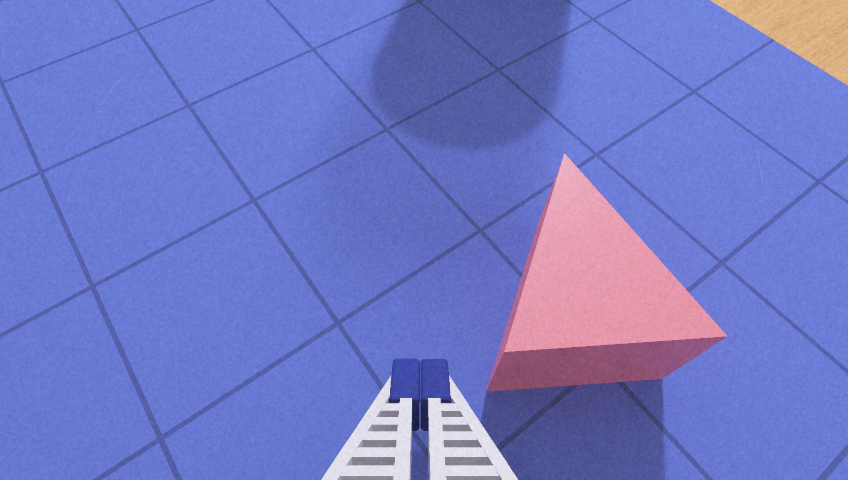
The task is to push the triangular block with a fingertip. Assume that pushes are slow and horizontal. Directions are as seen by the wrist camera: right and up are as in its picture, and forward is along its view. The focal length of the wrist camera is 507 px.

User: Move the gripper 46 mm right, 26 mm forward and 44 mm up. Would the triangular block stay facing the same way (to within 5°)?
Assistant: No
